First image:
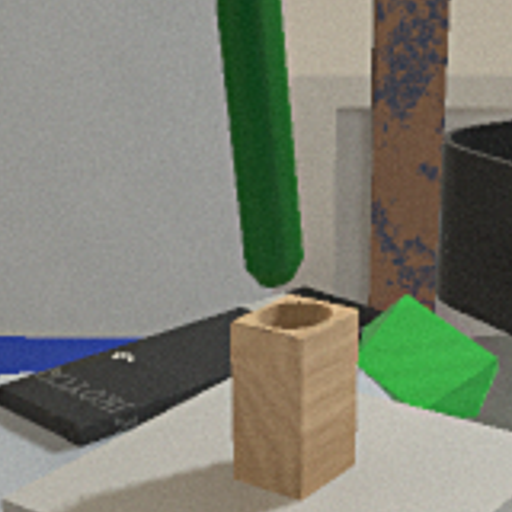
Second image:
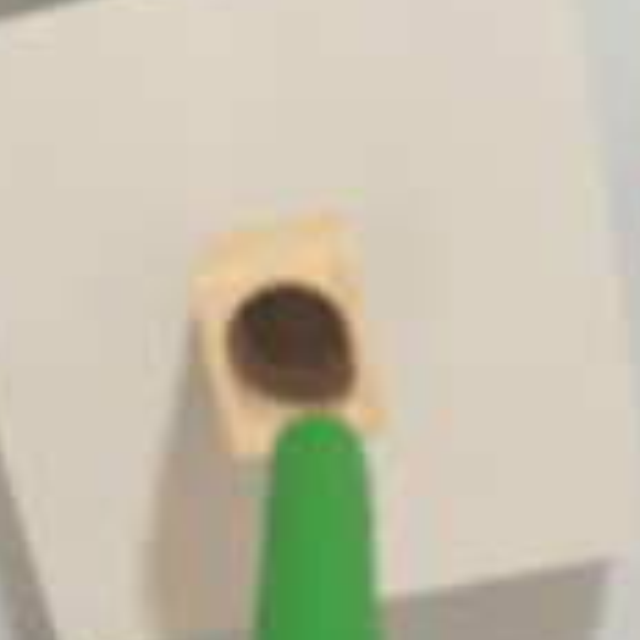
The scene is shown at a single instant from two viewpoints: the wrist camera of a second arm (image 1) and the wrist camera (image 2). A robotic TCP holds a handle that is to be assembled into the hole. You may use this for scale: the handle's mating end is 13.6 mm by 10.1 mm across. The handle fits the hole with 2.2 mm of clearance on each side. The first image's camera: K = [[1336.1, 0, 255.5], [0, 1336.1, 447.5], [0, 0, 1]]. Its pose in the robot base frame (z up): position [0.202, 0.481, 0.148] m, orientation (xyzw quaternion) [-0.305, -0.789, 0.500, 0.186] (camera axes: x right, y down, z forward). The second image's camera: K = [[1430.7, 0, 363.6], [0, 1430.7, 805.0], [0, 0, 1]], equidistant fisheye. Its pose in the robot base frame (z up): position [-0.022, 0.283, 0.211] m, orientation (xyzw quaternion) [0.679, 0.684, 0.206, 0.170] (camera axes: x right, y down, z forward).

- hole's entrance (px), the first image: (295, 315)
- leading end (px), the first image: (276, 280)
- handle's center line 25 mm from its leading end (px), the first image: (264, 161)
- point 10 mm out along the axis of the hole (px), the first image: (295, 270)
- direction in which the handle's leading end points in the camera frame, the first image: [0.10, 0.88, 0.47]
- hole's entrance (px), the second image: (290, 358)
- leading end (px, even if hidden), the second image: (321, 456)
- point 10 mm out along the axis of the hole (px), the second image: (290, 378)
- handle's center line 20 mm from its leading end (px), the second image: (320, 535)
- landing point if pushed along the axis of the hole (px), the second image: (320, 430)
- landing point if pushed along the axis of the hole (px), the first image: (276, 328)
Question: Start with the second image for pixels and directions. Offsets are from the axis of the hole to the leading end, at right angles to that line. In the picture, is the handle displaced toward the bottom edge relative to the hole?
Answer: Yes
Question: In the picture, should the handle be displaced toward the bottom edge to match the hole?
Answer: No
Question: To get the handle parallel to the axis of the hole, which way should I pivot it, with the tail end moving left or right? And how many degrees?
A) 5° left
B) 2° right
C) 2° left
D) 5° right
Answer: B
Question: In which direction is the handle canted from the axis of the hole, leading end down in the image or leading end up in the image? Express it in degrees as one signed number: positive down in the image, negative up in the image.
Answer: -6
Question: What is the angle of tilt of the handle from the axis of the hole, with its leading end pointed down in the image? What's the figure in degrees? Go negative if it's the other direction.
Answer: -6
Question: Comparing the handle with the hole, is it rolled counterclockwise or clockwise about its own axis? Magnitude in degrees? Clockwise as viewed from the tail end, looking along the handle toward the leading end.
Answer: 1° counterclockwise
